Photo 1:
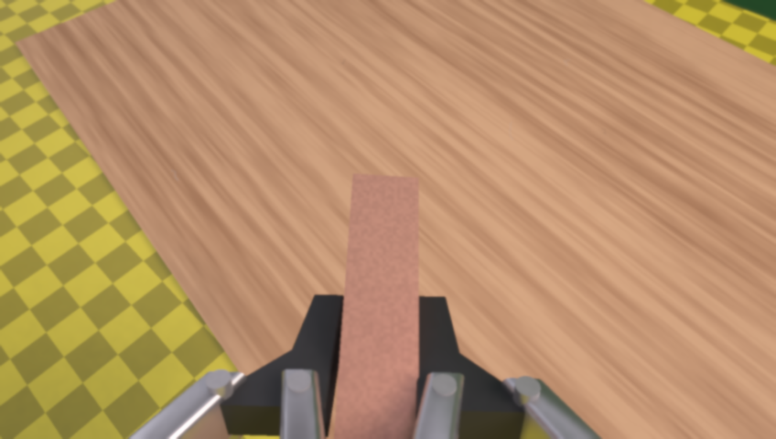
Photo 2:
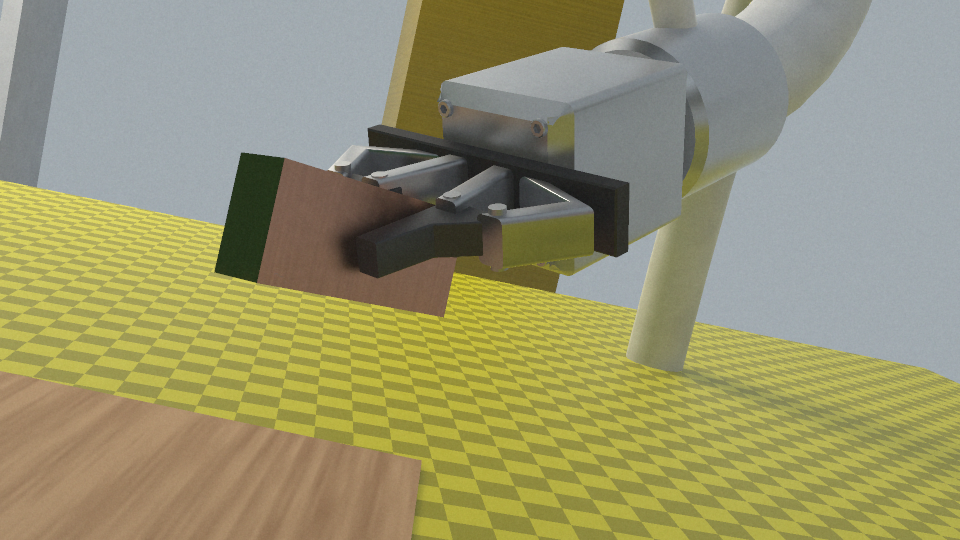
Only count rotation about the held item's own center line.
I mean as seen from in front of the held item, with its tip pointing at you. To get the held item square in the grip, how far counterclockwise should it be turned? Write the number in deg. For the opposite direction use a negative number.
-5.8
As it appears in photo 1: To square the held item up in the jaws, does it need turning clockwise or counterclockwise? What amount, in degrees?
counterclockwise, 5.8°
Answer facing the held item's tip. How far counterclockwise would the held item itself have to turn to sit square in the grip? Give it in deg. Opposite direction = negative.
-5.8
